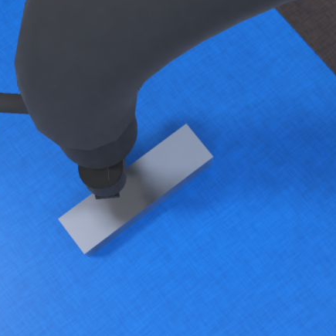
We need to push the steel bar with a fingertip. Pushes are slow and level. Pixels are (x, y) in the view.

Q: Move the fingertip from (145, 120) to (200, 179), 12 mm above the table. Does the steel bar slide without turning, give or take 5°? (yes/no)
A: no
